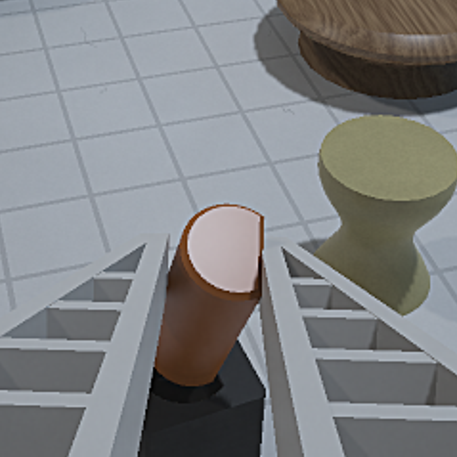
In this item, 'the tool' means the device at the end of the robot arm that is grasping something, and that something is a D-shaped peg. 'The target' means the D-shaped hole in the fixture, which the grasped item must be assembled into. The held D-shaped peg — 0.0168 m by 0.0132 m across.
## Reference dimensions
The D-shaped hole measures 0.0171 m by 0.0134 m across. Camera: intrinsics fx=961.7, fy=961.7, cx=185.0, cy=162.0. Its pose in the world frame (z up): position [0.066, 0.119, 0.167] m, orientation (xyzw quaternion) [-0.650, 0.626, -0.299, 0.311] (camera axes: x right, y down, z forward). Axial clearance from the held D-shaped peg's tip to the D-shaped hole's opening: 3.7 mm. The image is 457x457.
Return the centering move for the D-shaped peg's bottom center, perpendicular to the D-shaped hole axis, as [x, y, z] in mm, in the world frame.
[-1.9, 0.7, 0.0]
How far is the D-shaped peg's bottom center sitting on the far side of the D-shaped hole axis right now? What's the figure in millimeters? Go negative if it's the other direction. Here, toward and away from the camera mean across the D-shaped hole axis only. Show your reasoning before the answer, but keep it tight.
Bottom at x=188, y=345, D-shaped hole at x=184, y=365
Gap along the axis ≈ 3.7 mm
Pushed straight in, it lands at x=188, y=357
Its miss has a component of 7.7 px away from the camera
Scale that way ≈ 4.13 px/mm
Offset = 7.7 / 4.13 = 1.9 mm
Answer: +1.9
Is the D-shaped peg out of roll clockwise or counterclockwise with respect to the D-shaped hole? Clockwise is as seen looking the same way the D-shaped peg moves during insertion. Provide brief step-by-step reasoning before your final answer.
Across its bottom, its midline runs from x=159, y=341 to x=217, y=348
Matched to the D-shaped hole, that would run from x=161, y=352 to x=215, y=337
So it's rolled about 23° clockwise
Answer: Clockwise
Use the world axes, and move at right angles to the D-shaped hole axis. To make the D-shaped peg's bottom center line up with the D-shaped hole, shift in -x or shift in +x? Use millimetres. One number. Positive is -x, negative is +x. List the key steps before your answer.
Move right ≈ -0.7 mm, along [0.04, -1.00, 0.00]
Move away from the camera ≈ -1.9 mm, along [1.00, 0.04, 0.00]
x: -0.7 × 0.04 + -1.9 × 1.0 = -1.9 mm
Answer: +1.9
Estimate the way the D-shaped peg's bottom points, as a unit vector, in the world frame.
[0.31, 0.18, -0.93]
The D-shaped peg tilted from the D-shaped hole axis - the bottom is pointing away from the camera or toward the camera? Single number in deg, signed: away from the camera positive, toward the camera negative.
+19
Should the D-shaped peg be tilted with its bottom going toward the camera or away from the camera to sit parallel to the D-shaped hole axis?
Toward
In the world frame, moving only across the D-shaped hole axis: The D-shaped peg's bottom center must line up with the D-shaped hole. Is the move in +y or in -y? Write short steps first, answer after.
Move right ≈ -0.7 mm, along [0.04, -1.00, 0.00]
Move away from the camera ≈ -1.9 mm, along [1.00, 0.04, 0.00]
y: -0.7 × -1.0 + -1.9 × 0.04 = 0.6 mm
Answer: +y
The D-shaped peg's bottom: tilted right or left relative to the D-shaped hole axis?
Left
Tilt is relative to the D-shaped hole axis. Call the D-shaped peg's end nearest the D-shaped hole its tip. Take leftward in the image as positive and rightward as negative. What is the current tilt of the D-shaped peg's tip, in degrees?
10°
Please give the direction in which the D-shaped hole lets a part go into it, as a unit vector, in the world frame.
[0.00, 0.00, -1.00]
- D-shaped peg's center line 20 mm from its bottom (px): x=209, y=302
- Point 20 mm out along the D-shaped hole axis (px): x=184, y=292
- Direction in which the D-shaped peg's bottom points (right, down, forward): [-0.17, 0.53, 0.83]
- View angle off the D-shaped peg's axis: 24°
